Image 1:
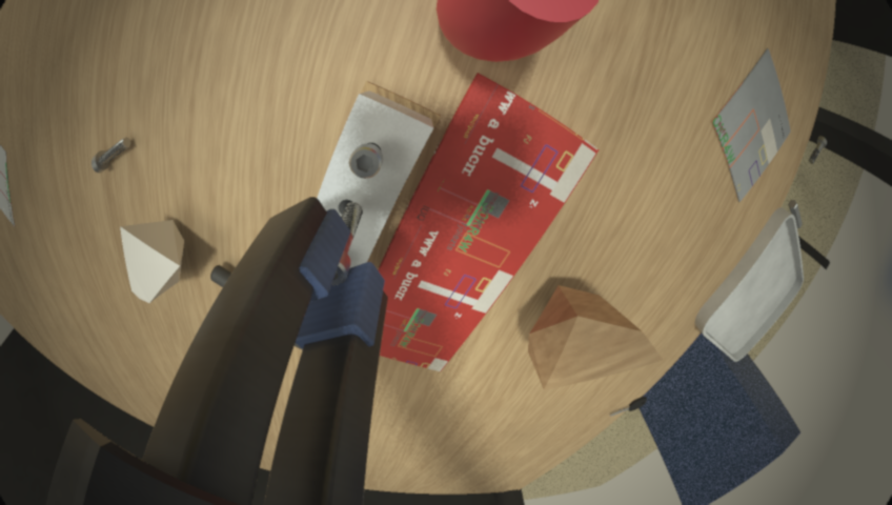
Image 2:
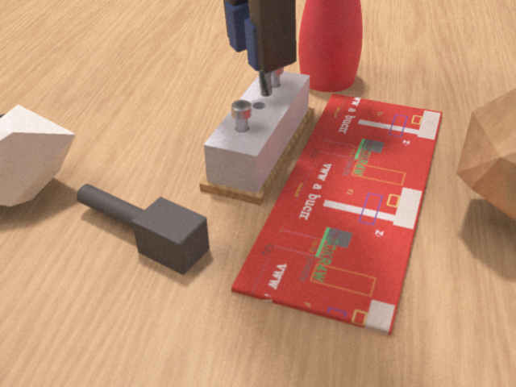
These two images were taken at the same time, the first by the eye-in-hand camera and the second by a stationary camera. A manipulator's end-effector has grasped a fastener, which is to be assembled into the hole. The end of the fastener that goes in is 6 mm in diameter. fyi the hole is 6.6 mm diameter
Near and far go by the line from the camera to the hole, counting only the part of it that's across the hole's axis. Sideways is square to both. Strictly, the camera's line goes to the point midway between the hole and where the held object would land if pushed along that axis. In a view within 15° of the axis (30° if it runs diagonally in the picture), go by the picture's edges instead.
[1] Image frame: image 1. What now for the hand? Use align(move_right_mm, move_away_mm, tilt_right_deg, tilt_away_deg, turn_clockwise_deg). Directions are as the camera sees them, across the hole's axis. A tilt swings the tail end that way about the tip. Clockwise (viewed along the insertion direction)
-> align(-2.4, 3.4, 0, -8, 0)
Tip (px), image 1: (354, 209)
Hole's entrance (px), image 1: (347, 208)
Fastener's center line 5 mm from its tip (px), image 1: (351, 217)
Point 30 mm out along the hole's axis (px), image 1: (325, 255)
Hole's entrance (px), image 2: (259, 105)
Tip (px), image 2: (266, 93)
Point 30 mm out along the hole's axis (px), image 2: (258, 48)
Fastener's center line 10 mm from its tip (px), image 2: (265, 76)
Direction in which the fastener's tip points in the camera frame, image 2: [0.06, 0.68, 0.73]
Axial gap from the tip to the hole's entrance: 5 mm
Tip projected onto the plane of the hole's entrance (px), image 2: (266, 103)
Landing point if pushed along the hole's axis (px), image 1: (357, 202)
